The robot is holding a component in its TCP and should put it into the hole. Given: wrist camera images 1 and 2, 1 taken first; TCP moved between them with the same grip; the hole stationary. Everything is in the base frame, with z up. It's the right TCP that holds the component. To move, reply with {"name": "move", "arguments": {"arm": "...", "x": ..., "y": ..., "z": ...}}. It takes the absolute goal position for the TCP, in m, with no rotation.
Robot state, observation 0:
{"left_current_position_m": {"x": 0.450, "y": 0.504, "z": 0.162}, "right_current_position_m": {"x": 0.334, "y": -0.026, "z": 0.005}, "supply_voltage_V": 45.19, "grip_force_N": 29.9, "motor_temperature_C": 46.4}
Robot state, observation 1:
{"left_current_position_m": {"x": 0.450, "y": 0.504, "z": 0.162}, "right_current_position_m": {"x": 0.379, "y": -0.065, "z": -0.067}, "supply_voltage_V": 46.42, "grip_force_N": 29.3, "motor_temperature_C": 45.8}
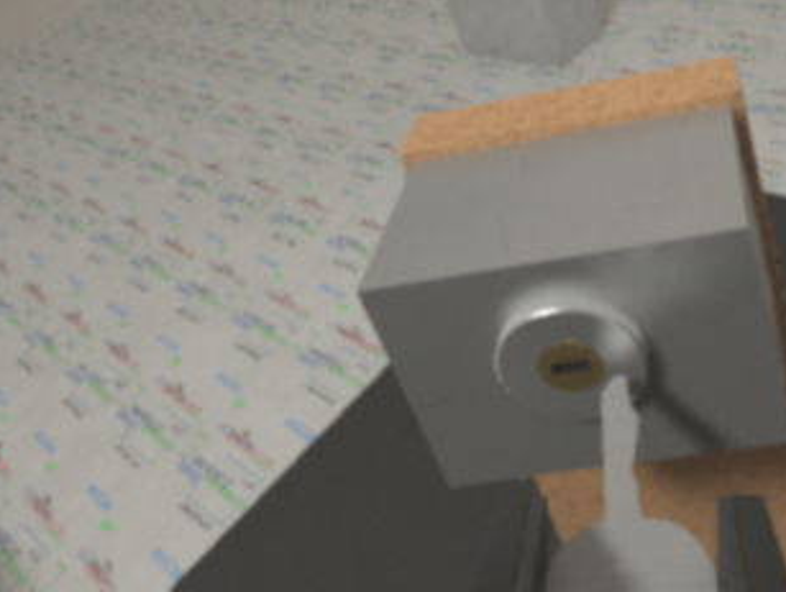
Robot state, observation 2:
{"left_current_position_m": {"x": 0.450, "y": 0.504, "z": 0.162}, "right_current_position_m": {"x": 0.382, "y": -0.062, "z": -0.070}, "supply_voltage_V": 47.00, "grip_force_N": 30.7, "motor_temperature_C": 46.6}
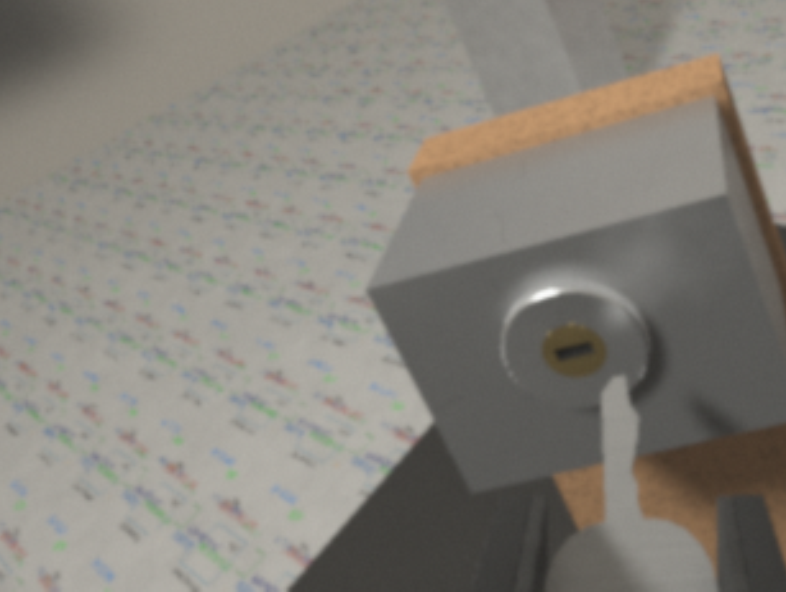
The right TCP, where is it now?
{"x": 0.382, "y": -0.062, "z": -0.070}
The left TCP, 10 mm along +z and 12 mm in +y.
{"name": "move", "arguments": {"arm": "left", "x": 0.450, "y": 0.516, "z": 0.172}}
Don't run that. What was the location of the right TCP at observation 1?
{"x": 0.379, "y": -0.065, "z": -0.067}
